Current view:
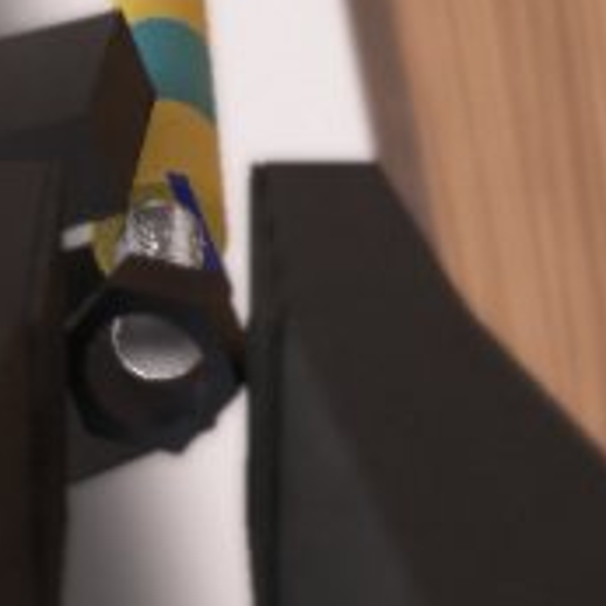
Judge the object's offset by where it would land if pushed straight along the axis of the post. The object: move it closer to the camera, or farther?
Farther

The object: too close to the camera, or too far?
Too close

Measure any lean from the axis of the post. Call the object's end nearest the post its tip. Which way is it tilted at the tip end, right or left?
right

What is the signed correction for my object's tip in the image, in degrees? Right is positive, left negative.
-13°

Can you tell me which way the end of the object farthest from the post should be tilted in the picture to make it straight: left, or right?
Right
